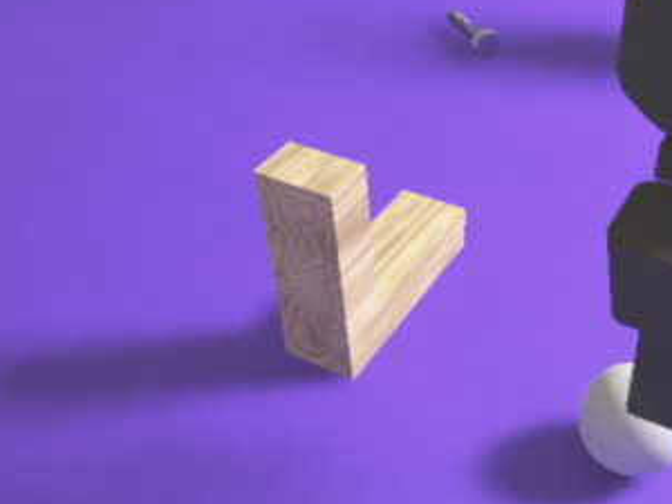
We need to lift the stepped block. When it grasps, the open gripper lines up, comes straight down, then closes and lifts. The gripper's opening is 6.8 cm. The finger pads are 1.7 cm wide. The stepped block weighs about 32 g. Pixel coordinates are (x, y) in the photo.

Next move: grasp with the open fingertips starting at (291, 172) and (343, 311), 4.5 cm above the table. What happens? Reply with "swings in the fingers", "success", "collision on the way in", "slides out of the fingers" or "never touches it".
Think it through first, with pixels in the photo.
Way in: clear.
The fingers overlap it by 2.5 cm from their tips.
Width at the pads: 2.9 cm
Once gripped, the pads press on it head-on.
Weight: about 32 g
Center of mass: (357, 265), 1.7 cm horizontally from the middle of where it's gripped
The pads can hold that.
Answer: success
